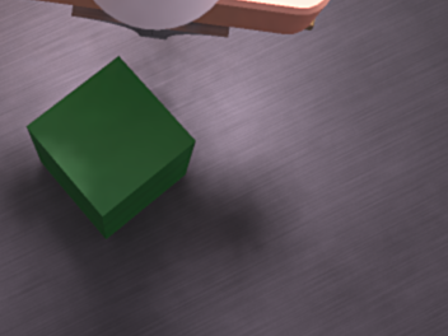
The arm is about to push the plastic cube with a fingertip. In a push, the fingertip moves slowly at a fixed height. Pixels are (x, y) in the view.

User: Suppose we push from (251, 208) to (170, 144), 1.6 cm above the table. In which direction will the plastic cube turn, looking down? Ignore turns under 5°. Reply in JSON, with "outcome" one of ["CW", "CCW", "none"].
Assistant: {"outcome": "CCW"}
